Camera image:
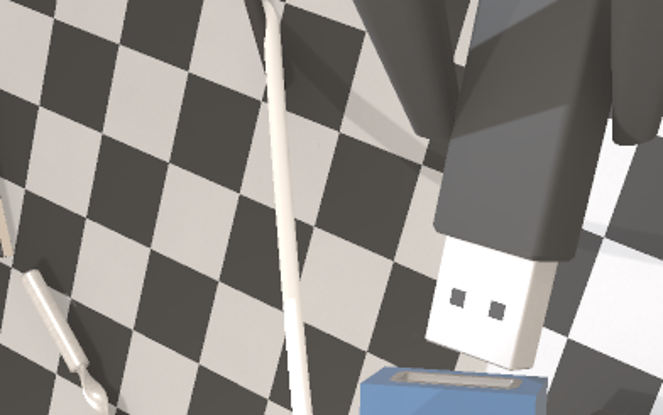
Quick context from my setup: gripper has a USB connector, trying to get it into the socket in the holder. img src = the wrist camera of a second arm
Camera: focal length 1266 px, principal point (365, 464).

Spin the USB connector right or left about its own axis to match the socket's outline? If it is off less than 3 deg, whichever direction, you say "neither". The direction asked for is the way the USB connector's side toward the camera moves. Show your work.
Across its tip, its midline runs from (435, 339) to (522, 370)
Matched to the socket, that would run from (425, 341) to (531, 367)
So it's rolled about 26° left
So: Right
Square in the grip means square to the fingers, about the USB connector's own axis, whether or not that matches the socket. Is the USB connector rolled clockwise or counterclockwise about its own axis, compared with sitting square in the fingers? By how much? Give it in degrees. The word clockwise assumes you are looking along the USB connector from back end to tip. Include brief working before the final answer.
Across its tip, its midline runs from (435, 339) to (522, 370)
Square in the fingers, that would run from (425, 341) to (531, 367)
So it's rolled about 26° clockwise
So: 26 deg clockwise
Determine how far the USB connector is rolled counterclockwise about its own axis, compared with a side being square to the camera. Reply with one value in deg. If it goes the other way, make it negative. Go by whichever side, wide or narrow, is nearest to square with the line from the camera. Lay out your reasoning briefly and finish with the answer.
Across its tip, its midline runs from (435, 339) to (522, 370)
Square to the camera, that would run from (424, 342) to (531, 366)
So it's rolled about 33° clockwise
So: -33
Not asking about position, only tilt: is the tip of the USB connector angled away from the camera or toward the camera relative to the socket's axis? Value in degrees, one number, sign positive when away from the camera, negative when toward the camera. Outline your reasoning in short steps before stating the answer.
If it were straight, the USB connector would be seen about 81° from end-on
It's seen about 78° from end-on
Its back end leans 81 - 78 = 3° toward the camera, so its tip points away from the camera
So: 3
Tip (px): (477, 354)
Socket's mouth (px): (456, 380)
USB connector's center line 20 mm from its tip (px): (518, 171)
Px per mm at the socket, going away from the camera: 1.6
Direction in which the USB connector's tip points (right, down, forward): [-0.19, 0.94, 0.30]
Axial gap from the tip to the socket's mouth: 3.2 mm
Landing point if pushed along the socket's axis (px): (476, 382)
